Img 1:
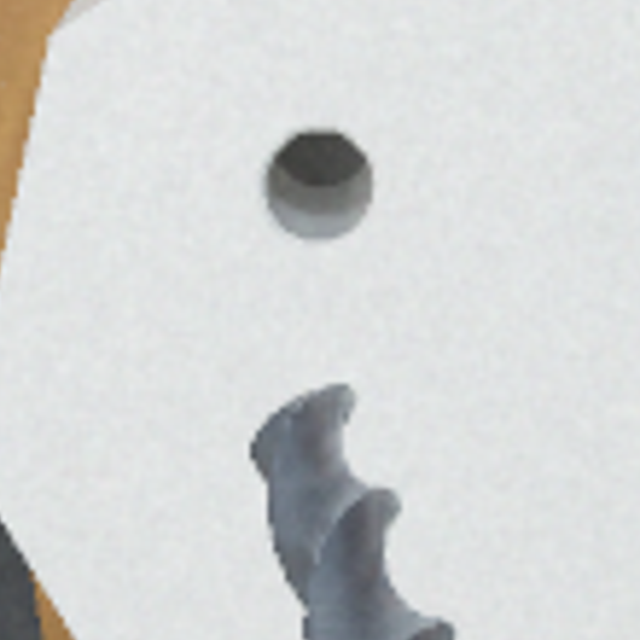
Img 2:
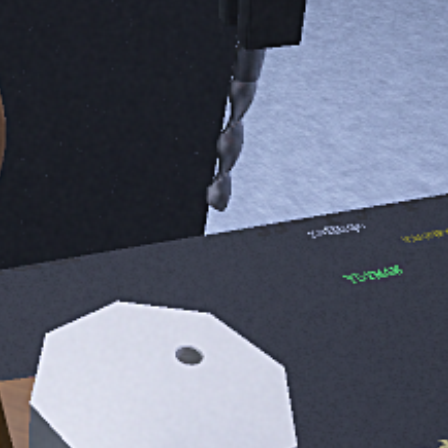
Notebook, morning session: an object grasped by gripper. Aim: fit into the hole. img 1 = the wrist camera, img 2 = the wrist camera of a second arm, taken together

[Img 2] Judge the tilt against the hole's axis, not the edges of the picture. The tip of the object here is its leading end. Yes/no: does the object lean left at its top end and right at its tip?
no
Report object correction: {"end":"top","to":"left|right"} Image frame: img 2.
{"end":"top","to":"left"}
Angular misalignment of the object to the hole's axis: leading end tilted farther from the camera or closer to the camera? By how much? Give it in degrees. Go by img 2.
7° farther
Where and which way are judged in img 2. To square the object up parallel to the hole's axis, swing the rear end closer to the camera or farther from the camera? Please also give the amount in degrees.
7° farther
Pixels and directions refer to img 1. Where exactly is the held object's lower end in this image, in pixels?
(303, 424)
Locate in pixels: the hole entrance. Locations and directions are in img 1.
(319, 187)
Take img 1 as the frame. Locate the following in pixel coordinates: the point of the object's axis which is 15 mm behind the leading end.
(335, 518)
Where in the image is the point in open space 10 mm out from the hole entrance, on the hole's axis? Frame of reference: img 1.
(317, 219)
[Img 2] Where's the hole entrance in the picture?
(188, 354)
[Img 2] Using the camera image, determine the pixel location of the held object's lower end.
(215, 205)
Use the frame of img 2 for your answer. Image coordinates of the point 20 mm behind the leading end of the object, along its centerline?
(228, 147)
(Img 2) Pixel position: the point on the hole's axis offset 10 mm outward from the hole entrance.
(192, 331)
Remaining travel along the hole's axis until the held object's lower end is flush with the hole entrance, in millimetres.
57 mm
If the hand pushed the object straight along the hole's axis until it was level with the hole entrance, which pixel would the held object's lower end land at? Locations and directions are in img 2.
(188, 354)
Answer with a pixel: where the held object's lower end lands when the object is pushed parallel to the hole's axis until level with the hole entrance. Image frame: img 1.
(319, 187)
